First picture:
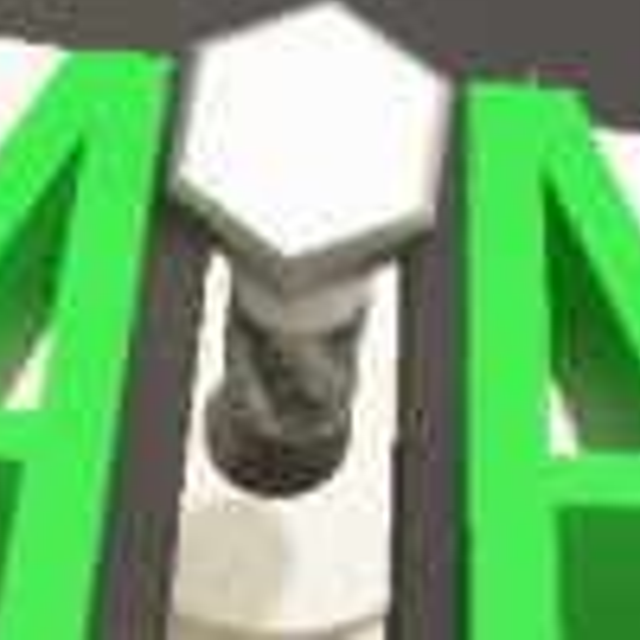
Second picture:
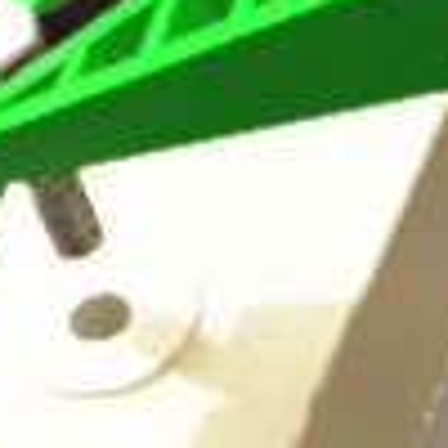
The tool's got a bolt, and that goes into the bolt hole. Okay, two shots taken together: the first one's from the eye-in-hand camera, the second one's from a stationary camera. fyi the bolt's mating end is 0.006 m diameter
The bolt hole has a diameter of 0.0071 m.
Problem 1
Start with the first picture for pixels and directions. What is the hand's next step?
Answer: Move the bolt 0.7 mm up in the image. Then push it straight in.
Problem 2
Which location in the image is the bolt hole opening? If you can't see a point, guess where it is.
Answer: x=277, y=428
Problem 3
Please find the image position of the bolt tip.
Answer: x=293, y=378
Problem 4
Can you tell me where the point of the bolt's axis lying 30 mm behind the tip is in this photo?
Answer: x=308, y=159
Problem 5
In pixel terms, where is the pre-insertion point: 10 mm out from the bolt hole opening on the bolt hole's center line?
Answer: x=281, y=375
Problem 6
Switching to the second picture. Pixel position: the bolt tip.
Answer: x=78, y=242
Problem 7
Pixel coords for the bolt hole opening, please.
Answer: x=99, y=317
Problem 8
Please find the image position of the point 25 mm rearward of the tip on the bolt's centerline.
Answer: x=11, y=86
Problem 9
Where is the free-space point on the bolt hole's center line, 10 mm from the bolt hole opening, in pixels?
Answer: x=75, y=257
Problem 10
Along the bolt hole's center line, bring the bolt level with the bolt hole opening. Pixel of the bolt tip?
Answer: x=106, y=313
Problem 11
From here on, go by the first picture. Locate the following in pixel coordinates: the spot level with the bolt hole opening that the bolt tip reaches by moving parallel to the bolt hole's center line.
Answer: x=287, y=441
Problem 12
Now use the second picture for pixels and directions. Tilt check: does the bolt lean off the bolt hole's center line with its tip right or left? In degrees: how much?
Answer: right, 1°
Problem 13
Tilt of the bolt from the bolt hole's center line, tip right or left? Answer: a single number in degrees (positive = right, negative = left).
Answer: 1
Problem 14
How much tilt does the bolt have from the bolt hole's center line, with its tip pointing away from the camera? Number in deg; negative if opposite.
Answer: 0
